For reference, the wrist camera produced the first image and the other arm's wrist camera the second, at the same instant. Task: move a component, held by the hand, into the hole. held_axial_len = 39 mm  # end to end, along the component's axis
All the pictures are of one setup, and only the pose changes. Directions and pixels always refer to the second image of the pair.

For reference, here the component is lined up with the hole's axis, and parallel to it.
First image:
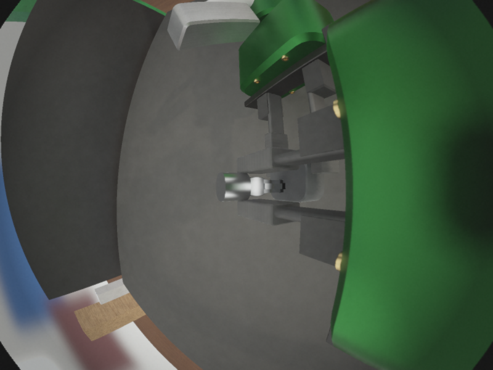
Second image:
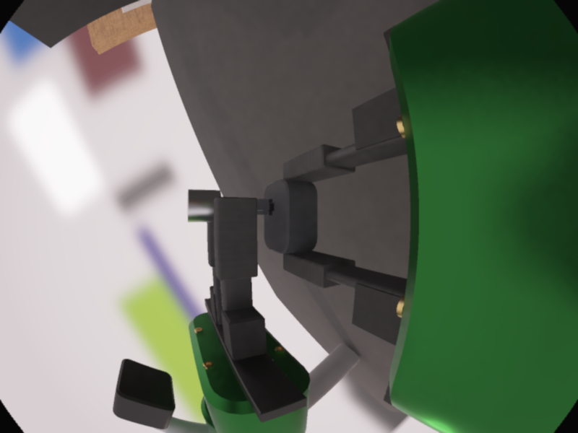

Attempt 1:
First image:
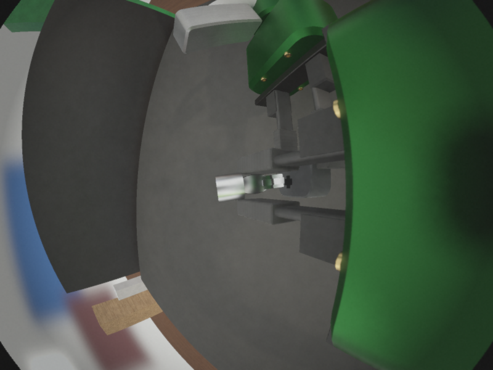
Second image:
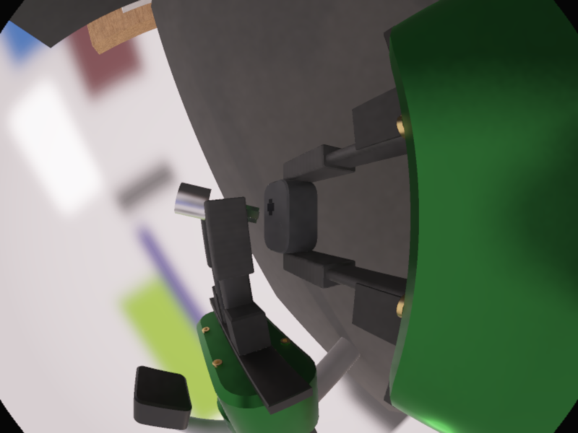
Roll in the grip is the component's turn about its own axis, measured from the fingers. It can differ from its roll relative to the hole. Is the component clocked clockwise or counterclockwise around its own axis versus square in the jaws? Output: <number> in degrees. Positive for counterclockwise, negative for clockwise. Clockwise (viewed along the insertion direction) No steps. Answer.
-3

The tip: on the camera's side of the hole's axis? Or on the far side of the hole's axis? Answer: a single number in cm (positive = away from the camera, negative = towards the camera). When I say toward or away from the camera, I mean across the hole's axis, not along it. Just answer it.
-0.11

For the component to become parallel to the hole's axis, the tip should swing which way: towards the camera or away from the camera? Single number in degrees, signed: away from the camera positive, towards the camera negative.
8
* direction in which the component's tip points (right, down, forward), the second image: [0.91, 0.21, 0.36]

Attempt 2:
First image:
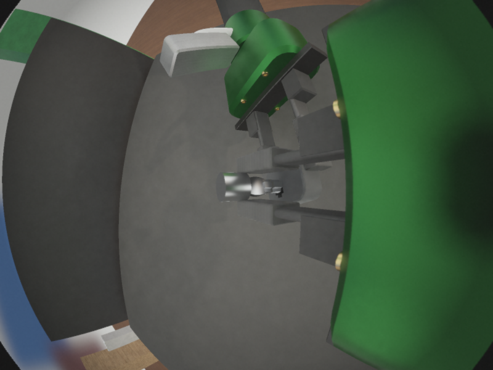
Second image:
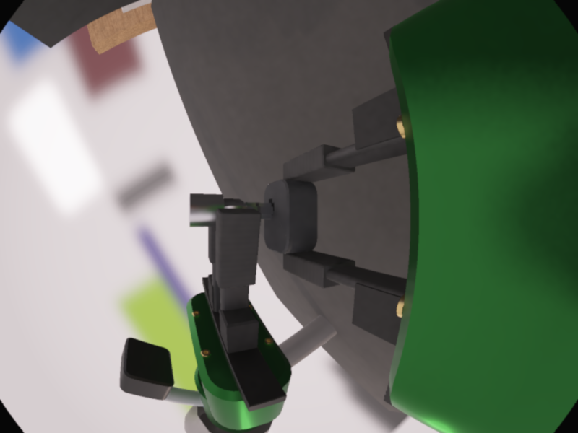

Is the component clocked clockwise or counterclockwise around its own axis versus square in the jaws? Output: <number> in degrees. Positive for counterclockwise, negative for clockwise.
17

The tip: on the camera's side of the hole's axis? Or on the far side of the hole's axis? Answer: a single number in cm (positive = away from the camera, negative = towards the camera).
-0.28

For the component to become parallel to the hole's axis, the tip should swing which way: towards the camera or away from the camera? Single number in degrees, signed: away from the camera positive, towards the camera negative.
0
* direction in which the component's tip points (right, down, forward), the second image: [0.87, 0.00, 0.49]
